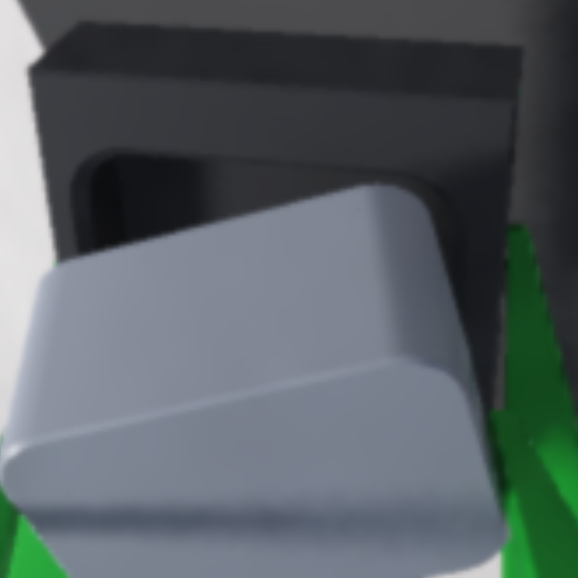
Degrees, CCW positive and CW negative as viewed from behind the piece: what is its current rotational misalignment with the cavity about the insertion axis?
14°

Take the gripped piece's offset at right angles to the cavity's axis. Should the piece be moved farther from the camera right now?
Yes

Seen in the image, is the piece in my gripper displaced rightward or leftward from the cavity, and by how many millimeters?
Rightward, 1 mm

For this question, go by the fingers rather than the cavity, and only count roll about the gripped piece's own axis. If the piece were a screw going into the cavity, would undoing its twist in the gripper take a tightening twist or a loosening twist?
It would take a tightening twist of 17 degrees.

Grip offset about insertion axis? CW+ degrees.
-17°

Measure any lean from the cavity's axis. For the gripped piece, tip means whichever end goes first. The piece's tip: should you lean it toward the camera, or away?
away

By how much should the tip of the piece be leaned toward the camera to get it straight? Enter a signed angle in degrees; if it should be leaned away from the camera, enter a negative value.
-4°

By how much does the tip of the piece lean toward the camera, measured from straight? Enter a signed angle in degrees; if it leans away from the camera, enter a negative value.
4°

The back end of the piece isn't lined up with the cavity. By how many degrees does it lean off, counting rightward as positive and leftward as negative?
+17°

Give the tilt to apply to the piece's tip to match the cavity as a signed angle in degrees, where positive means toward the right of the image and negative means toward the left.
+17°
